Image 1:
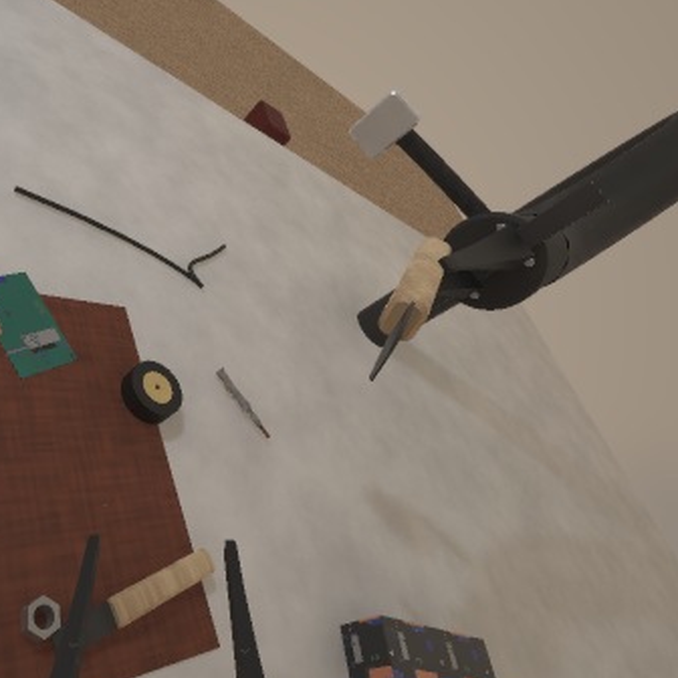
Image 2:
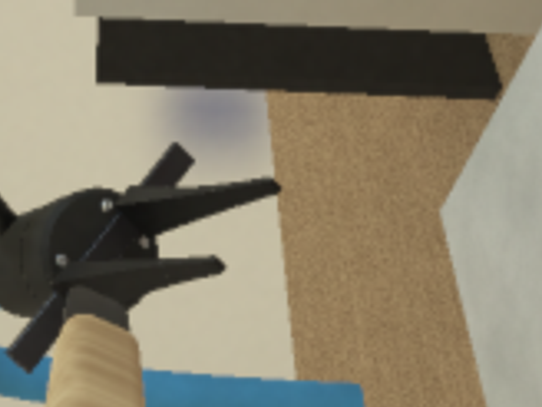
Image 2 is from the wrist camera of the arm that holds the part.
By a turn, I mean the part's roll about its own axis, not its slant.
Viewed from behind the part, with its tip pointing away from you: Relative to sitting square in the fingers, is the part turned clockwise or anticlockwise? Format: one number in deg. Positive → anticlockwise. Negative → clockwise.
-23
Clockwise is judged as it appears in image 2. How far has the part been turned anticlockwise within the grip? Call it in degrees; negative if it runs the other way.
-23
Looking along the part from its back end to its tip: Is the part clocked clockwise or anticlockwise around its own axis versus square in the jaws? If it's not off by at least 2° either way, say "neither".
clockwise
